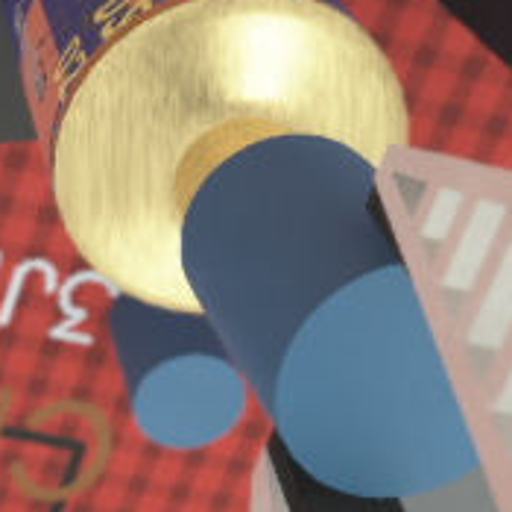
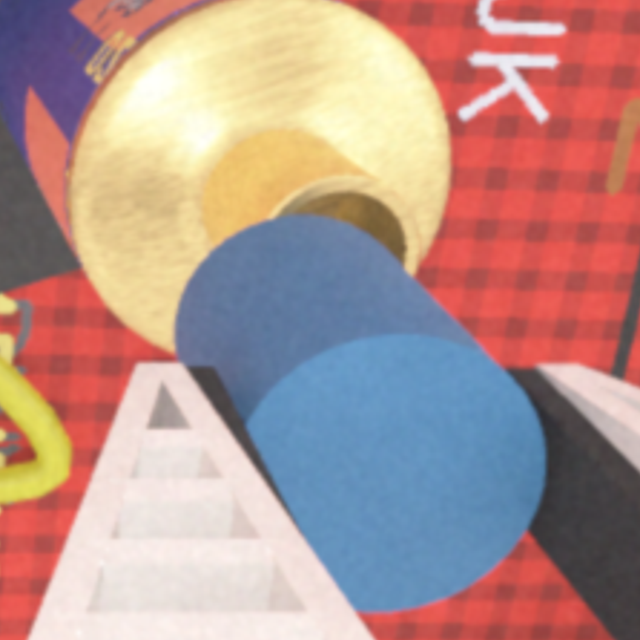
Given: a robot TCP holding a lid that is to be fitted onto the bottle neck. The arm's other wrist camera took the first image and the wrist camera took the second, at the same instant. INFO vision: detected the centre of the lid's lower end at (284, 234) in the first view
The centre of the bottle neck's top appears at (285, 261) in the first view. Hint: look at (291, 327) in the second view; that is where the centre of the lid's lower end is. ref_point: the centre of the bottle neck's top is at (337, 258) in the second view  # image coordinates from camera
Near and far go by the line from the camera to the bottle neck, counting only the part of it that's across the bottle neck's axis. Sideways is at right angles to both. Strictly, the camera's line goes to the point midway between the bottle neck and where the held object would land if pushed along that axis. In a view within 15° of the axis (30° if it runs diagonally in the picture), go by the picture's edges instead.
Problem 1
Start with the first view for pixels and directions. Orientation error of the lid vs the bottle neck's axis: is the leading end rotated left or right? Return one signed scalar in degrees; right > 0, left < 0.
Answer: -5
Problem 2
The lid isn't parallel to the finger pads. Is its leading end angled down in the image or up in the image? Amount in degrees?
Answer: 5 degrees down
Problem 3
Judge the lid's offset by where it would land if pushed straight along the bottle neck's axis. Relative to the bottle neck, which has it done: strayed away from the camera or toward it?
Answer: toward
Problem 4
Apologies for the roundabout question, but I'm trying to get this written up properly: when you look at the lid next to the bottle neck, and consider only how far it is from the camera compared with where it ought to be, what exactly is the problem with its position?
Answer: It's too close to the camera
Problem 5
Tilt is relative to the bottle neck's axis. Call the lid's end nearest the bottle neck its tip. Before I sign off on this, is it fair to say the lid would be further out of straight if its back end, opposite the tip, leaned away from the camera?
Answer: No
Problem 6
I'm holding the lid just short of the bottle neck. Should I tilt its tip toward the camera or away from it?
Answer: Toward the camera.
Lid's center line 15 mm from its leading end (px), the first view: (340, 302)
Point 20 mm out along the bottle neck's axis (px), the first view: (344, 371)
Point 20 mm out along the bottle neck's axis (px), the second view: (428, 340)
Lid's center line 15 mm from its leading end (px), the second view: (334, 394)
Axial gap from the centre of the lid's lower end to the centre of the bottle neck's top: 6.6 mm
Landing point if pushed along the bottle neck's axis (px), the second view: (269, 301)
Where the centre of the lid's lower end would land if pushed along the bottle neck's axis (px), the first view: (266, 203)
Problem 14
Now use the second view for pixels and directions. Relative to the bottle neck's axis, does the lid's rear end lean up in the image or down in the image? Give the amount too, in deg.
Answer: 1 degree up
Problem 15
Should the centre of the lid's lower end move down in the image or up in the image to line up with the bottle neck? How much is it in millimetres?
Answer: 4.1 mm up
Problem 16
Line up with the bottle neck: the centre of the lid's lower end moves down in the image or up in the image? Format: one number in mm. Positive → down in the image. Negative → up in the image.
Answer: -4.1
